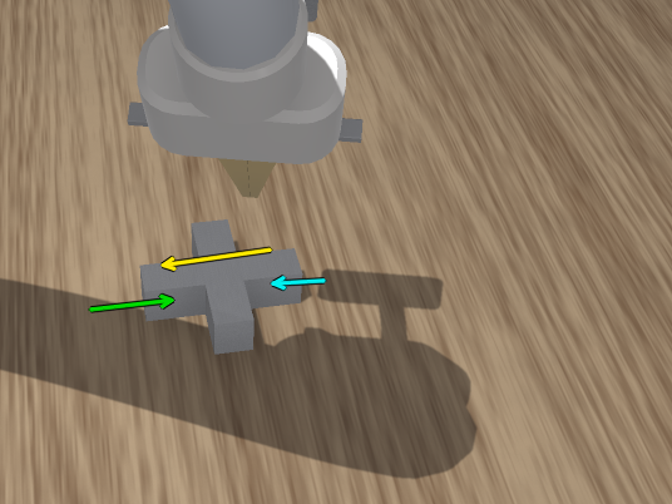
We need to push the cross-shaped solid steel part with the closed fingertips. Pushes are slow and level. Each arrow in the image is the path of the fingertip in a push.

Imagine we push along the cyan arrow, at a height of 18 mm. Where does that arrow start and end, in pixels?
From (323, 280) to (273, 283)

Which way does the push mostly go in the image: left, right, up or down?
left

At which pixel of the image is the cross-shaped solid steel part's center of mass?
(221, 284)

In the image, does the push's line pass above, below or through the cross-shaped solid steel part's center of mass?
Through it

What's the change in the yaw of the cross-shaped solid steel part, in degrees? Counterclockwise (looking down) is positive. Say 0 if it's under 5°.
0
